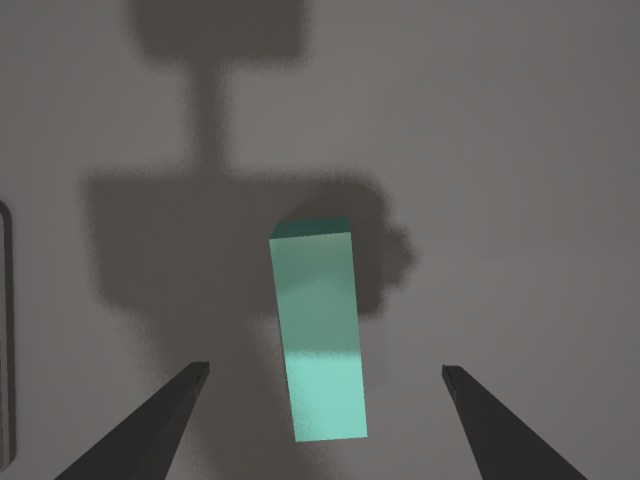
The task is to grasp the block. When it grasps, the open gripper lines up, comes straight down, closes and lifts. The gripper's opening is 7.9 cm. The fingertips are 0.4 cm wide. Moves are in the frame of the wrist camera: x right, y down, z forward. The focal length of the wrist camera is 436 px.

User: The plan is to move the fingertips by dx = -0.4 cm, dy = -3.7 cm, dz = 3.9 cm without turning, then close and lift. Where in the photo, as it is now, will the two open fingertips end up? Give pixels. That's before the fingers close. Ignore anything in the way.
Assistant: (223, 254) and (407, 256)

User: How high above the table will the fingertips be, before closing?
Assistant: 2.0 cm

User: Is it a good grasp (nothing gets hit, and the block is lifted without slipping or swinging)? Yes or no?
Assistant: Yes
